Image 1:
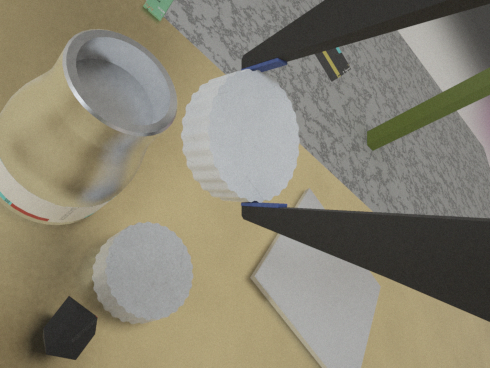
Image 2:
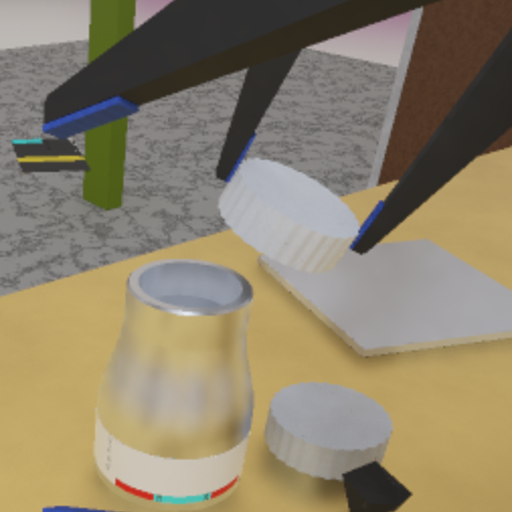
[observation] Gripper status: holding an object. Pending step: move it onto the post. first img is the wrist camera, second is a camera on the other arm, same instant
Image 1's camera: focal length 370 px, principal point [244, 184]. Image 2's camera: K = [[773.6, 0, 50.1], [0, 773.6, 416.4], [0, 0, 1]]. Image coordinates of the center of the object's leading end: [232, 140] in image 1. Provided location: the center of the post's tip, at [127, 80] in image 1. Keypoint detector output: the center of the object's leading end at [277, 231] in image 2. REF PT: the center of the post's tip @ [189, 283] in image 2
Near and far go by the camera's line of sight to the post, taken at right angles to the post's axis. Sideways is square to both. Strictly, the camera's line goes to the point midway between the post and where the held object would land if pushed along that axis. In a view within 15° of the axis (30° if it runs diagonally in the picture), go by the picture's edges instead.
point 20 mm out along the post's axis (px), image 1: [156, 46]
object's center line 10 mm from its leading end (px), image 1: [250, 137]
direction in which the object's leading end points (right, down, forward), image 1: [-0.70, 0.00, 0.71]
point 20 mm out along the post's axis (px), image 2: [197, 228]
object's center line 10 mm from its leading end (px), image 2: [292, 208]
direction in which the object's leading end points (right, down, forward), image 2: [-0.36, 0.67, 0.65]
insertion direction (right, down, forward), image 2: [-0.01, 0.81, 0.58]
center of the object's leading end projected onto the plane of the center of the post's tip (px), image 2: [272, 254]
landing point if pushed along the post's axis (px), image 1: [217, 149]

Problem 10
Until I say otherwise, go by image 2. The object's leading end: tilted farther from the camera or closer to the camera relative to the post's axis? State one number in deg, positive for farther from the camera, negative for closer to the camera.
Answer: 3

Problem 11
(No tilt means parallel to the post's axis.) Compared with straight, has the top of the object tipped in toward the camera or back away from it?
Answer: It has tipped 3 degrees in toward the camera.

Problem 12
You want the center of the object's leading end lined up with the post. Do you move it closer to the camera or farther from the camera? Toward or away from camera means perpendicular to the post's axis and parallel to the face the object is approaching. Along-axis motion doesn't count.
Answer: closer

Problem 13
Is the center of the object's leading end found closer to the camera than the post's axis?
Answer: no

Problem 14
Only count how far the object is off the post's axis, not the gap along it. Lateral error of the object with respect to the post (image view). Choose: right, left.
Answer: Right

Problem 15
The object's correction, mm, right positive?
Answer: -26.9 mm

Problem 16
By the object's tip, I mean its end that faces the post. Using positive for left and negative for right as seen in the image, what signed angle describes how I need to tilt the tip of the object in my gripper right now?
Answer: -21°

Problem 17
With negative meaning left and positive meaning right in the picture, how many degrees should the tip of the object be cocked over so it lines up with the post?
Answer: 21°

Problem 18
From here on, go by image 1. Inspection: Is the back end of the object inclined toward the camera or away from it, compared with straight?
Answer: The back end is inclined 15° toward the camera.

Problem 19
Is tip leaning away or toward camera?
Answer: away
